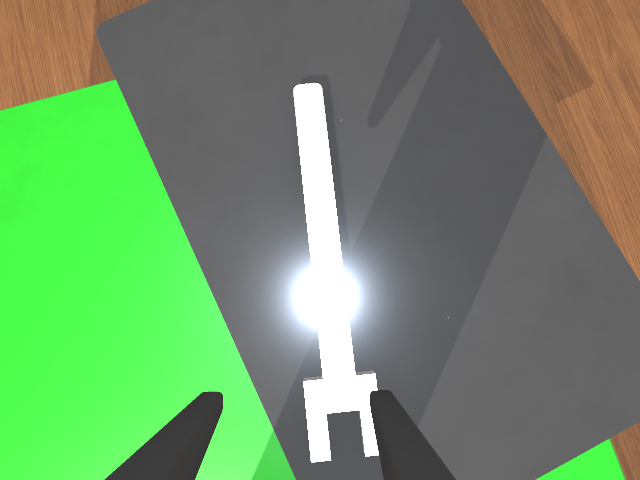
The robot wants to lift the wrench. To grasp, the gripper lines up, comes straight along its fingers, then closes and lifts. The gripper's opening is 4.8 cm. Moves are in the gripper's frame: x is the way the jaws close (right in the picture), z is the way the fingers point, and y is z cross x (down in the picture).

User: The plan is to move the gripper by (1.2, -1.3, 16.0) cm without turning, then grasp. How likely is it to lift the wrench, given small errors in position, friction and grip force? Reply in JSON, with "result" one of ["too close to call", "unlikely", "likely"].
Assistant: {"result": "likely"}

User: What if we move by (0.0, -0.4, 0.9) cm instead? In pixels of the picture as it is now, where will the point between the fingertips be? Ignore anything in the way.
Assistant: (297, 377)

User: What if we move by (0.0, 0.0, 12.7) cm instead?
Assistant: (310, 303)

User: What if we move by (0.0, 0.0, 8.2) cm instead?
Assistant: (307, 324)
